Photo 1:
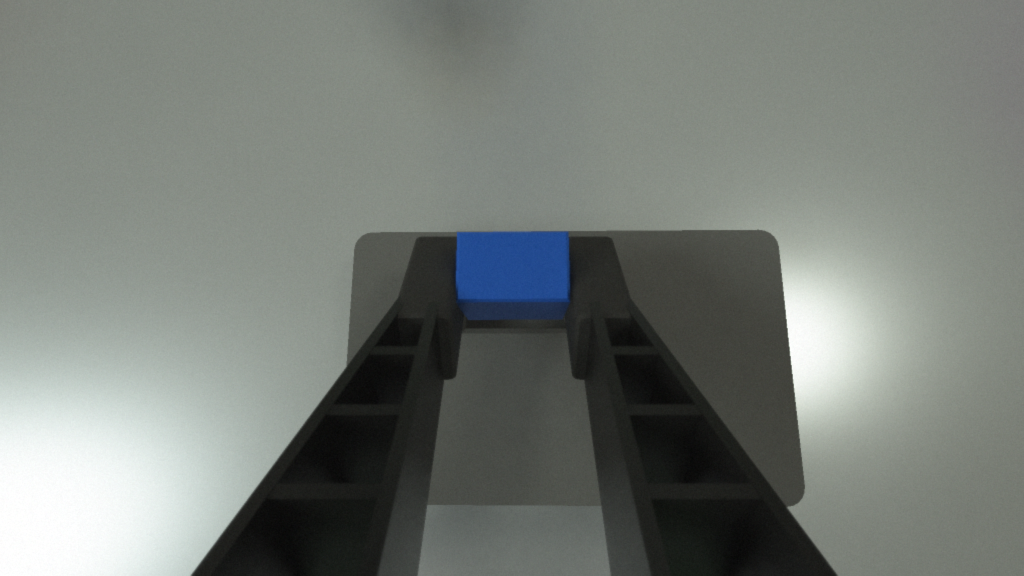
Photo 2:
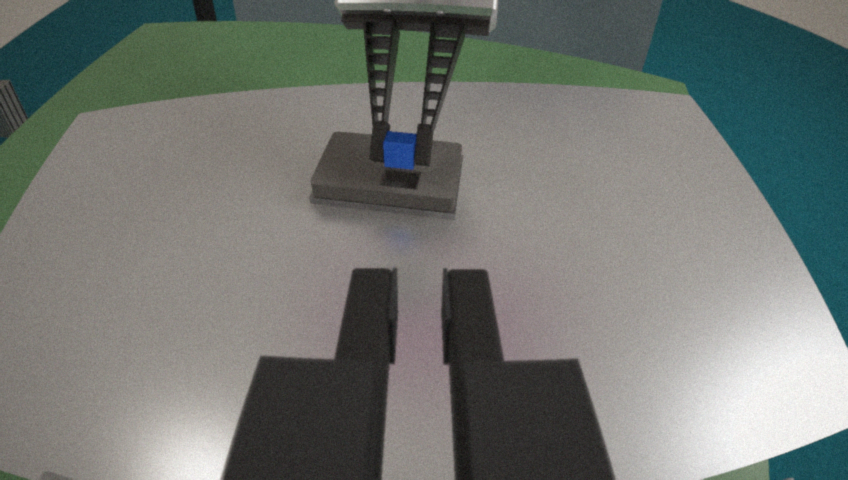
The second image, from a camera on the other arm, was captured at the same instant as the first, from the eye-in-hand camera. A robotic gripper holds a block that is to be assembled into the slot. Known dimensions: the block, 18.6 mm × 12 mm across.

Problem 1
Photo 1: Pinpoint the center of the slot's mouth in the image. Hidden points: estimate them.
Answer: (516, 292)
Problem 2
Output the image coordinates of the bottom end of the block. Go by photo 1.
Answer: (515, 290)
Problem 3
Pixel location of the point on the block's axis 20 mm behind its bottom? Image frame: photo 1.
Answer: (512, 266)
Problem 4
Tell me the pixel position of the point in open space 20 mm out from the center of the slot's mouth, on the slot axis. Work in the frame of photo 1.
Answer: (514, 271)
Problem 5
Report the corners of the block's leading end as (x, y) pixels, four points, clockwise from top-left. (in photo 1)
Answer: (471, 264), (558, 263), (559, 317), (470, 317)
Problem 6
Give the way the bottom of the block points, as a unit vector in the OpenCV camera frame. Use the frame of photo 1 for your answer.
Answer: [0.02, 0.21, 0.98]
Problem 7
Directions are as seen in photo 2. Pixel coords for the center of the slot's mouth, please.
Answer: (400, 178)
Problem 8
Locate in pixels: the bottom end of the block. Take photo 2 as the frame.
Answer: (400, 162)
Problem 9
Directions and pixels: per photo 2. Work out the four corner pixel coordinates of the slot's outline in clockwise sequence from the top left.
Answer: (386, 168), (419, 172), (415, 188), (381, 184)
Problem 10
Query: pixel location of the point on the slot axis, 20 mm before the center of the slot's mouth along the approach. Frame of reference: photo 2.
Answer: (400, 154)
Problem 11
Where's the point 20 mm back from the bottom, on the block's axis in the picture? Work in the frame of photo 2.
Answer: (400, 137)
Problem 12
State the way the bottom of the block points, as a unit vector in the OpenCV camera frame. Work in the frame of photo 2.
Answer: [-0.02, 0.66, 0.75]
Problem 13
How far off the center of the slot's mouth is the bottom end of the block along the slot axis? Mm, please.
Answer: 12 mm
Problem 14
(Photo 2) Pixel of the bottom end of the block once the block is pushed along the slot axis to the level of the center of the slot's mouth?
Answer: (400, 176)
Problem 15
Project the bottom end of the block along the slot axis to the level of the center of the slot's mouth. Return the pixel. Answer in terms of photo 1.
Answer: (516, 301)
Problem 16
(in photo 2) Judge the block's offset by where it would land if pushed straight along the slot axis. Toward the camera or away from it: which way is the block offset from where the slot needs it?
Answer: Away
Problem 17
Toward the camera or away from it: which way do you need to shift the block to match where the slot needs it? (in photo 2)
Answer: Toward
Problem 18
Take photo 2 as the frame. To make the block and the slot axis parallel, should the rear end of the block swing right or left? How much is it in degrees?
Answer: 0°
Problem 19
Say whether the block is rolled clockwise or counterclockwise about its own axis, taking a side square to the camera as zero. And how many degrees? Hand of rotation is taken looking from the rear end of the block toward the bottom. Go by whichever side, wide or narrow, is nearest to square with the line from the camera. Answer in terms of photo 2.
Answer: clockwise, 11°
